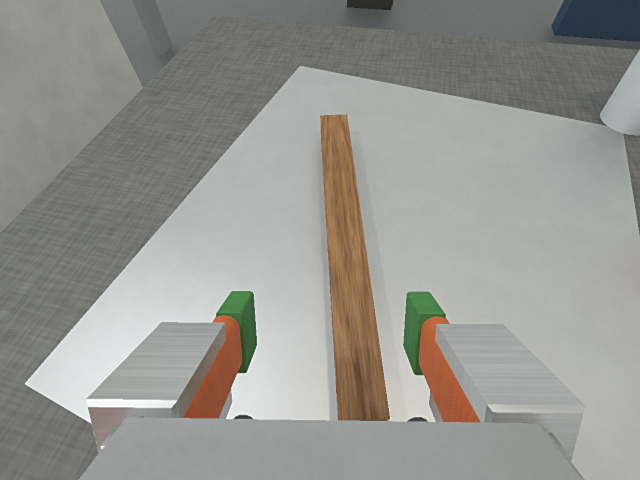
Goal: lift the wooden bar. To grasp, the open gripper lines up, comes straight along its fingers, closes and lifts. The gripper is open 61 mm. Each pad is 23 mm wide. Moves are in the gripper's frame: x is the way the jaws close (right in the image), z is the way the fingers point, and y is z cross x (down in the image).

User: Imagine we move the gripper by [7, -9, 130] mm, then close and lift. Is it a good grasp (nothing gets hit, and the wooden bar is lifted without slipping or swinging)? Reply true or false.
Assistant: true

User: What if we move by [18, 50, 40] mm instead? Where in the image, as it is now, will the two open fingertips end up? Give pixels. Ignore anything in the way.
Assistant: [308, 361] and [416, 362]

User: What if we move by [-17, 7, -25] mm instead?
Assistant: [190, 373] and [368, 375]
